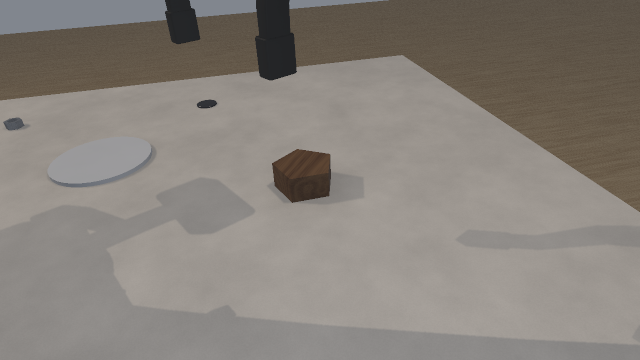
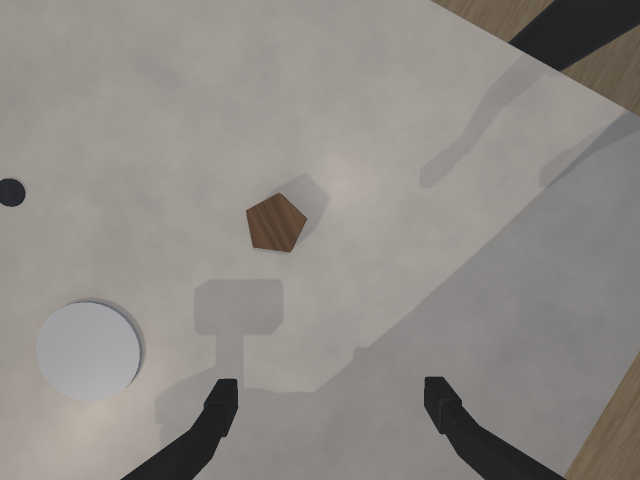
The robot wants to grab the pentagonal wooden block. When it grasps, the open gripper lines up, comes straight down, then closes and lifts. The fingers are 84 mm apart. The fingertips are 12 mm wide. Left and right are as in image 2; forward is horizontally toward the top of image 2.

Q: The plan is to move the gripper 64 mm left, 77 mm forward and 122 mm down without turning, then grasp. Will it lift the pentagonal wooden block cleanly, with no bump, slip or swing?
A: No.

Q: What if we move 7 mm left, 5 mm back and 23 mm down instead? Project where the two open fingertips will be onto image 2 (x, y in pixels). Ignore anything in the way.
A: (237, 376) and (395, 374)

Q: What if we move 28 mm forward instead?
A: (236, 334) and (425, 332)

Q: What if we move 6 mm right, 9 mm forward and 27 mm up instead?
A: (235, 416) and (468, 413)

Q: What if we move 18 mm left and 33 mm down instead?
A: (221, 359) and (370, 357)
